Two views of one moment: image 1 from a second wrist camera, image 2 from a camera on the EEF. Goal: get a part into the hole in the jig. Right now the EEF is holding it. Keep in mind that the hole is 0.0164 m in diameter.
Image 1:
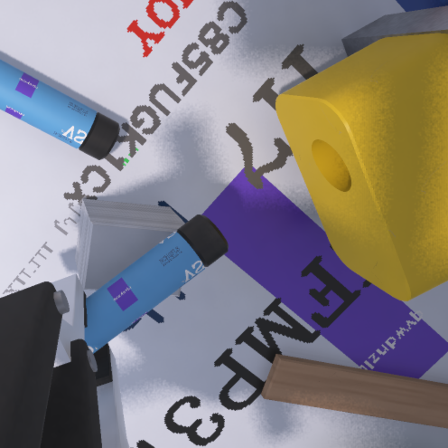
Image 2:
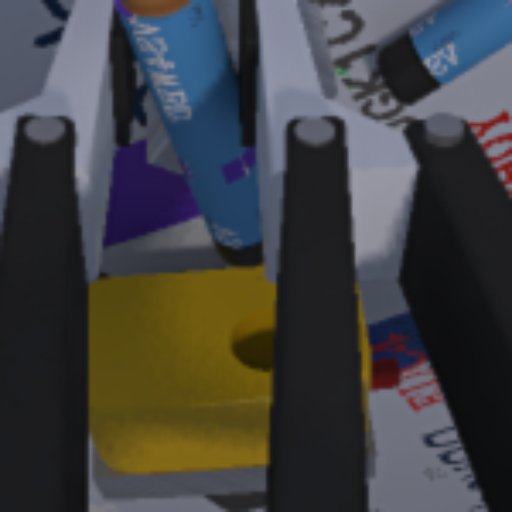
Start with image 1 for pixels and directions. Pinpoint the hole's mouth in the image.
[330, 165]
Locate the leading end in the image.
[214, 230]
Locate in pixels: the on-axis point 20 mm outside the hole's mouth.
[265, 200]
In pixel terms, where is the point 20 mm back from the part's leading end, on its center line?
[158, 273]
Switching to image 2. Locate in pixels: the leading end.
[251, 240]
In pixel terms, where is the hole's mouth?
[268, 339]
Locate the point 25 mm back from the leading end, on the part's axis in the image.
[223, 166]
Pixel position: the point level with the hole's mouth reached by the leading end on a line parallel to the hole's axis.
[264, 339]
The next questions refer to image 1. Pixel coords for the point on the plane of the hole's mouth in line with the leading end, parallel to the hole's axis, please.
[331, 168]
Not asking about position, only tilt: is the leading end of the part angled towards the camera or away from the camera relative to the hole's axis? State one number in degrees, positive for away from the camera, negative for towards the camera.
+2
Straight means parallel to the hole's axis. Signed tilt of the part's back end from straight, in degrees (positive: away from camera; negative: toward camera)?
-2°
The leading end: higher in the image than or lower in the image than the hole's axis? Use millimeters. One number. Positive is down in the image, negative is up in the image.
+0.7
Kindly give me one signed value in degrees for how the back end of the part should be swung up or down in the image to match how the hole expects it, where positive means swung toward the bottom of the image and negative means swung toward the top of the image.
-9°
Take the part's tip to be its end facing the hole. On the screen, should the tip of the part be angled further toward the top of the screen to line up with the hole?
No
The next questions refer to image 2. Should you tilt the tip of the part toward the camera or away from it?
toward
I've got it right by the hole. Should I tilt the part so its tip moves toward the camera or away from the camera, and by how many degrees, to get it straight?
Tip toward the camera, 6°
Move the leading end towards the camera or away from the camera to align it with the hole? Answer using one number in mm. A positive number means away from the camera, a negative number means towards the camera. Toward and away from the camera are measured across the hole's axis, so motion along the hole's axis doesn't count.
-0.1
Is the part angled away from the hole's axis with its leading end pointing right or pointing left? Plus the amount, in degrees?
7 deg right
